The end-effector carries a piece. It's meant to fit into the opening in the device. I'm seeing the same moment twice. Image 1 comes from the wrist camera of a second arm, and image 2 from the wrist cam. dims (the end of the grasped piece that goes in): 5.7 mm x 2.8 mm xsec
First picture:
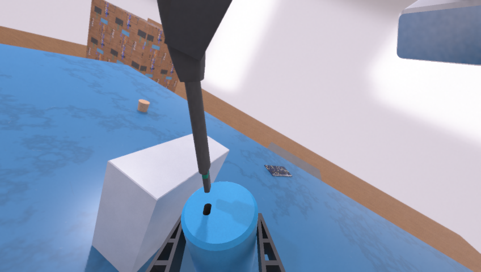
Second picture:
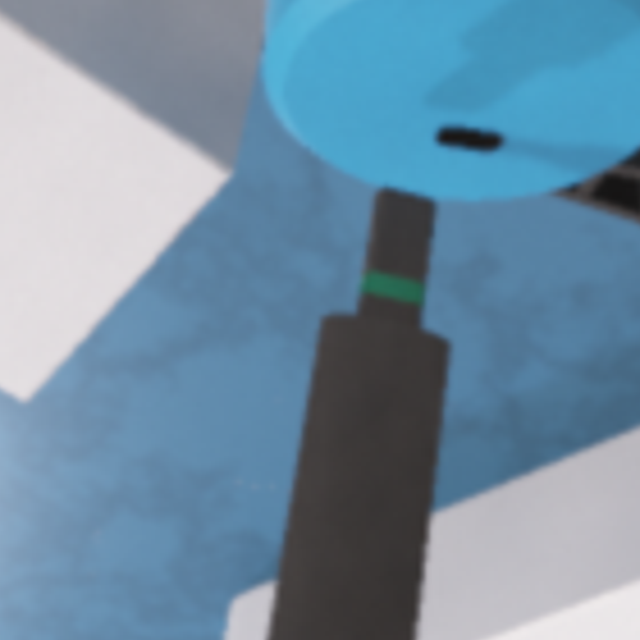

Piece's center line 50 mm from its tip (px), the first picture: (193, 87)
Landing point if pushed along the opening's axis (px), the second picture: (405, 129)
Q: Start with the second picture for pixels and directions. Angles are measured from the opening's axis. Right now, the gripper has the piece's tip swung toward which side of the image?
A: Right
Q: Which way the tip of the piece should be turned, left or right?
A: It should be turned to the left.
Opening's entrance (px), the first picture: (207, 209)
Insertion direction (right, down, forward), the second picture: [-0.03, -0.88, 0.47]
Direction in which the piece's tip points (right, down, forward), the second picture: [0.10, -0.87, 0.48]
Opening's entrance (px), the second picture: (469, 139)
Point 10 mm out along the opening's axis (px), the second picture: (472, 231)
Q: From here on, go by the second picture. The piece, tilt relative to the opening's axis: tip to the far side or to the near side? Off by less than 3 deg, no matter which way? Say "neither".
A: neither
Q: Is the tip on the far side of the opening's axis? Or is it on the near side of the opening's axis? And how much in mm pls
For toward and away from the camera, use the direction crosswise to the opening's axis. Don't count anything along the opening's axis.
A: Near side, 1.8 mm
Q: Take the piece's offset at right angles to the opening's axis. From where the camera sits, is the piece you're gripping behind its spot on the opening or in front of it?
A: In front
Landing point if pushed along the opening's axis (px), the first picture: (209, 198)
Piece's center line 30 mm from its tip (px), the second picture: (359, 519)
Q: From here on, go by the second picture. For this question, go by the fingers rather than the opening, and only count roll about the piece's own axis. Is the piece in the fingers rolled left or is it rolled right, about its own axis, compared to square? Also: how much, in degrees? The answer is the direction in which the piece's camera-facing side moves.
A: Right, 16 deg
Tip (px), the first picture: (207, 189)
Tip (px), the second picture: (405, 198)
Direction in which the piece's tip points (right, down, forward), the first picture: [0.03, 0.91, 0.41]
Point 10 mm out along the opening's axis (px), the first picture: (205, 195)
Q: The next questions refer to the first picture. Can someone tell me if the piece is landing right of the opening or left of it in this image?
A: It's landing right of it.
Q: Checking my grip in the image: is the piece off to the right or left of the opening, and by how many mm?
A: Right, 1.7 mm
